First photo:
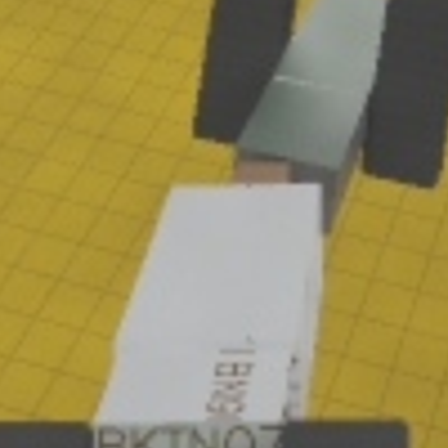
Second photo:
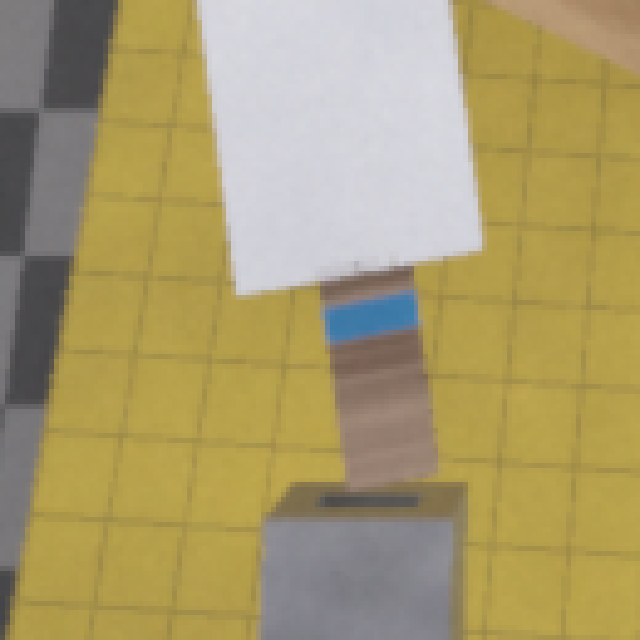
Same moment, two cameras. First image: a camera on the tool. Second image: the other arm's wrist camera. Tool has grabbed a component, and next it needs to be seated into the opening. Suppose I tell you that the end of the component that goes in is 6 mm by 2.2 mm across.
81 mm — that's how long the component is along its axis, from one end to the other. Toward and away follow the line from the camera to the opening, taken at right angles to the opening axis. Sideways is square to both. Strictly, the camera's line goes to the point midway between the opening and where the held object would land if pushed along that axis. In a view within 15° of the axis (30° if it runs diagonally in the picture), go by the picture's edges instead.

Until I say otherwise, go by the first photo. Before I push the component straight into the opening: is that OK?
No. Swing the component's back end 5.6° to the left and 10.3° further from the camera, pivoting on its tip. Twist it 8.9° clockwise, as seen from its back end. Shift the component 3 mm to the right and 3 mm further from the camera. Then push it straight in.
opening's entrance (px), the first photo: [282, 191]
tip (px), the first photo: [262, 172]
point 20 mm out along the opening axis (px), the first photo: [232, 301]
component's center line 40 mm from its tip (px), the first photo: [213, 376]
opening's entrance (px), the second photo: [369, 500]
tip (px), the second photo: [393, 477]
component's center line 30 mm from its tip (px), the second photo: [332, 22]
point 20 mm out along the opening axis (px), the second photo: [378, 193]
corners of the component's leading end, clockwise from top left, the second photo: [348, 480], [439, 461], [440, 474], [347, 494]
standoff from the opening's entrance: 2 mm
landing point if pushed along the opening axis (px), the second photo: [392, 514]
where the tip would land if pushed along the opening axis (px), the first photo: [268, 161]
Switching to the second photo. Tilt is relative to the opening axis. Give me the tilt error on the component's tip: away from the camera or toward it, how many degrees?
Away from the camera, 7.1°
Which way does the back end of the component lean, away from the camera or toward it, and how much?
Toward the camera, 7.1 degrees.
